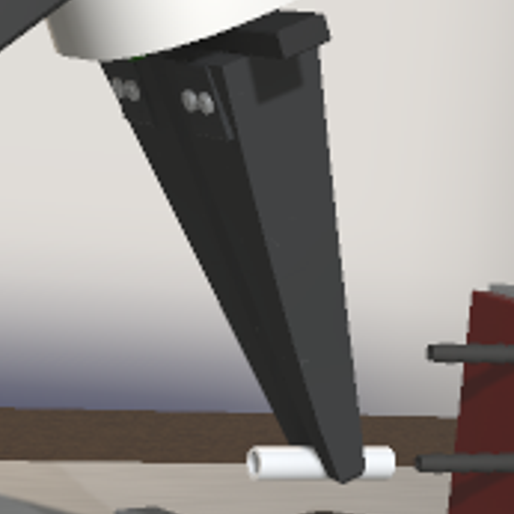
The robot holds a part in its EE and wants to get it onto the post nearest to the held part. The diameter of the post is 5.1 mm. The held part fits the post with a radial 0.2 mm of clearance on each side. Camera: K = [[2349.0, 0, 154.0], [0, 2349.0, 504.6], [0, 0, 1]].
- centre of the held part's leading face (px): (388, 463)
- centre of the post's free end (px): (418, 463)
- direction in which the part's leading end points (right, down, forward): [0.91, -0.01, 0.41]
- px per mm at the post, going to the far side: 2.1
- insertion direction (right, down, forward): [0.91, -0.01, 0.41]
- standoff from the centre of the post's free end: 8 mm
